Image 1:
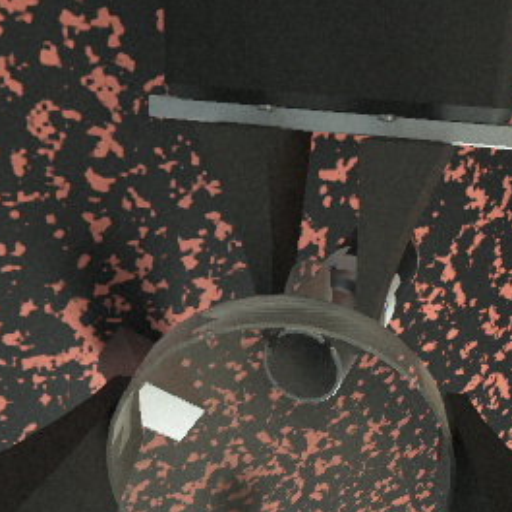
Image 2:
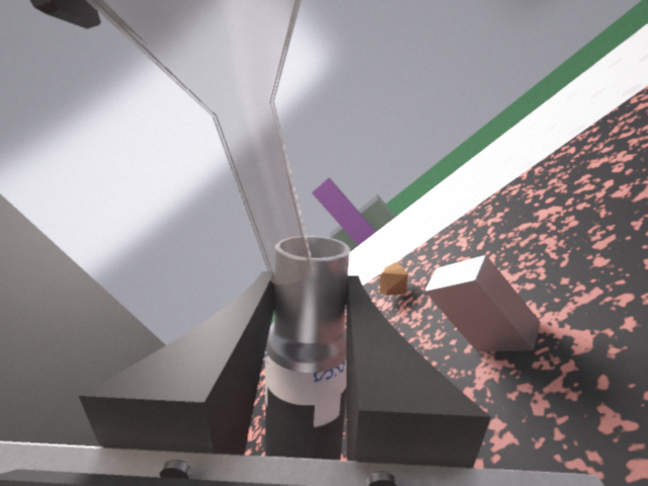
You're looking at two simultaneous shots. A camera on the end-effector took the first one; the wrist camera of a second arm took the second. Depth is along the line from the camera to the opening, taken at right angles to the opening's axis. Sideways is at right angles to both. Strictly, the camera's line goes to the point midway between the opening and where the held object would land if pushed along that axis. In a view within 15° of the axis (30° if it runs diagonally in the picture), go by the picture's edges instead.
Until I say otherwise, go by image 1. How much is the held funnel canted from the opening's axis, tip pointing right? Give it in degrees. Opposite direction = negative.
-13

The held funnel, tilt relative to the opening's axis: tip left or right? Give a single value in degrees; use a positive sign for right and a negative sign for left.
-13

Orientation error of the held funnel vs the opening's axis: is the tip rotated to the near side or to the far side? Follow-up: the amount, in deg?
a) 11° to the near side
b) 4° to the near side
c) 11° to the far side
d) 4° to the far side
c

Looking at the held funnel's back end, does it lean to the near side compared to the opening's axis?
Yes

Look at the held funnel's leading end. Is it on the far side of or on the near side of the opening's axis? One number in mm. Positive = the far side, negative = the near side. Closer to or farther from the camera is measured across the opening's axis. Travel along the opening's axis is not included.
-27

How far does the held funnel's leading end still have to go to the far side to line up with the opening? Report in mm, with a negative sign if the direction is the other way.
27
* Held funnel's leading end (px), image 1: [310, 278]
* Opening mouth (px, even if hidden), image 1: [301, 366]
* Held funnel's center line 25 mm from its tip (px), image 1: [304, 318]
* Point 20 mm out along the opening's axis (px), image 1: [275, 402]
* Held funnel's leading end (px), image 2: [292, 274]
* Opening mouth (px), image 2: [312, 246]
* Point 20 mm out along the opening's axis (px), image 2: [315, 187]
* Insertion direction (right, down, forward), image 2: [-0.05, 0.95, 0.31]
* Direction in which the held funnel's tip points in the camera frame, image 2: [0.24, 0.92, 0.31]
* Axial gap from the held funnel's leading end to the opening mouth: 2 mm
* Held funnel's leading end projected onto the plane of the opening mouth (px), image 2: [292, 282]
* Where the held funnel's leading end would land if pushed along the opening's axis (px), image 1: [313, 274]
